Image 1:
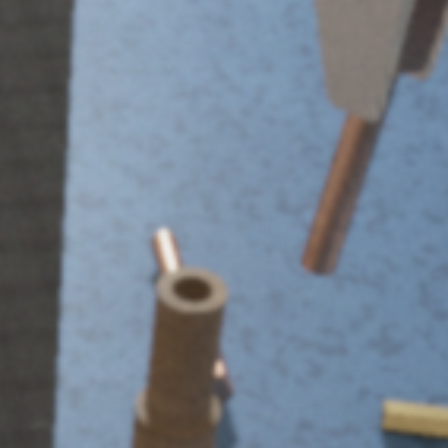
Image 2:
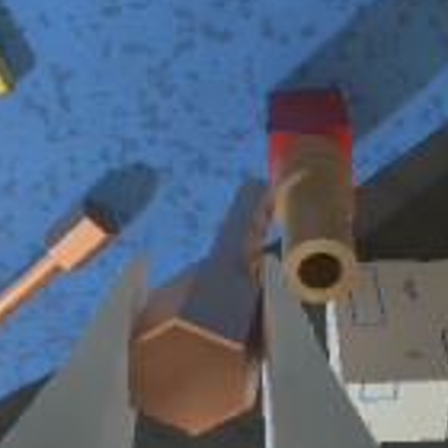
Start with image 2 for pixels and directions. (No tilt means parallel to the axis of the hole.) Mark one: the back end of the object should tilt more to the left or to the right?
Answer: right
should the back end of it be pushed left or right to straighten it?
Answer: right
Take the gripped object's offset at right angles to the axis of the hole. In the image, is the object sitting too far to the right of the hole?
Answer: No
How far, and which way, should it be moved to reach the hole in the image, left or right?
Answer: 11.7 mm right
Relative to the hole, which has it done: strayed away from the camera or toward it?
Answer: toward
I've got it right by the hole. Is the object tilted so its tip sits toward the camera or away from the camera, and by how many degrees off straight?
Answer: Tip away from the camera, 5°
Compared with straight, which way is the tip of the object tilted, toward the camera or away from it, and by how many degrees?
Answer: Away from the camera, 5°
